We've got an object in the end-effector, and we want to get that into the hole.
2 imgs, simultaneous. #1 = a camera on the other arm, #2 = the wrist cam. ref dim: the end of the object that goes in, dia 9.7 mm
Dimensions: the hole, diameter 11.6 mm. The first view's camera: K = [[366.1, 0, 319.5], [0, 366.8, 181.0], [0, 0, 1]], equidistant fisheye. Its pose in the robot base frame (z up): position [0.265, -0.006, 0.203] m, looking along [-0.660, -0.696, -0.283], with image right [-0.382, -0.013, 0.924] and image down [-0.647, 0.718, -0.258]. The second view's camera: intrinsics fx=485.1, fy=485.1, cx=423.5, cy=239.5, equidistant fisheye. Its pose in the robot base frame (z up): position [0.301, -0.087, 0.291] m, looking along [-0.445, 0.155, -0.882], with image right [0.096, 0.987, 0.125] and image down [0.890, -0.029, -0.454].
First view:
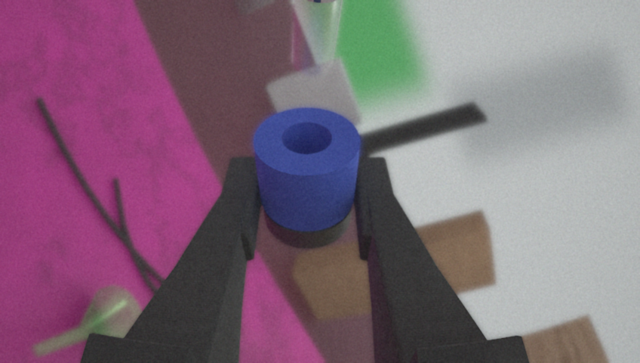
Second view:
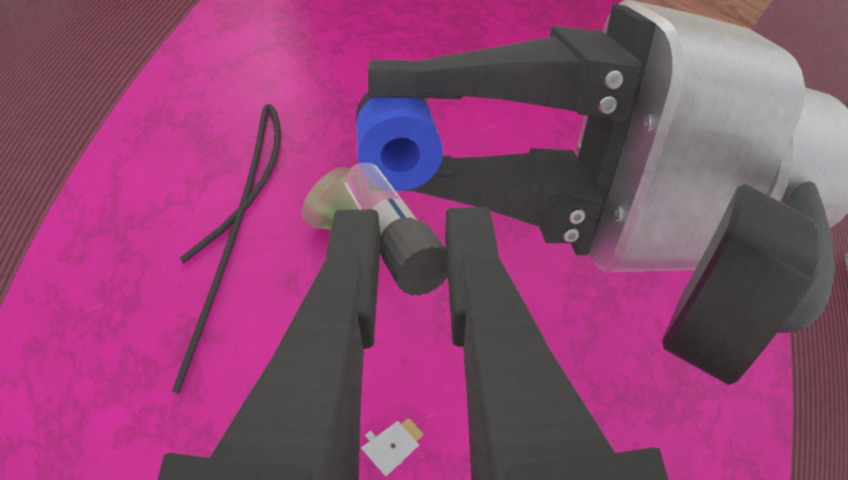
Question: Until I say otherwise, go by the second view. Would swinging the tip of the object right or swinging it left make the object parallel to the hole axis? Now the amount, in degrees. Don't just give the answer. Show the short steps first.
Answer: Tip at (362, 177)
30 mm back along its center line: (404, 240)
If it were straight, that would be at (367, 252)
The difference has a component of 38.0 px right
At about 4.67 px/mm, that's 38.0 / 4.67 = 8.1 mm
Its tail end leans asin(8.1 / 30) = 16° that way, so its tip points left
Answer: Right, 16 degrees
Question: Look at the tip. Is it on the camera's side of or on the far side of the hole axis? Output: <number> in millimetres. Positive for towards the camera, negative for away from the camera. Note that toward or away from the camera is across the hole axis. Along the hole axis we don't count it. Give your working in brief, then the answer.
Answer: The second view: tip at (362, 177), hole at (400, 155)
The first view: tip at (312, 62), hole at (306, 137)
Let g be the gap along the axis, d the offset away from the second view's camera, and s the offset to the right in the second view
s ≈ -11.2 mm
In the second view it looks 3.8 mm out along the axis: 0.5 g + 0.86 d + 0.07 s = 3.8
In the first view it looks 17.4 mm out along the axis: 0.78 g - 0.06 d - 0.63 s = 17.4
Solving: g = 13.1 mm, d = -2.3 mm
Answer: 2.3
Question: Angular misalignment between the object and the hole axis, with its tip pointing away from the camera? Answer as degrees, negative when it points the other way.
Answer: 2
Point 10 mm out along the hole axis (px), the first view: (306, 100)
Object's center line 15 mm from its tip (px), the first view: (317, 10)
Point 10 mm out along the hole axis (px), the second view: (404, 173)
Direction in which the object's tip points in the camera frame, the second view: [-0.40, -0.55, 0.73]
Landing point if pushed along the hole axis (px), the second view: (360, 153)
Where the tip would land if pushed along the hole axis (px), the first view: (311, 108)
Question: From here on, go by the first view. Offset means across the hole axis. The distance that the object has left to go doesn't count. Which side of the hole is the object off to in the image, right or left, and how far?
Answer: Right, 1.2 mm
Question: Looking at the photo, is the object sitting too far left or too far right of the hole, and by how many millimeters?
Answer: Too far right, 1.2 mm
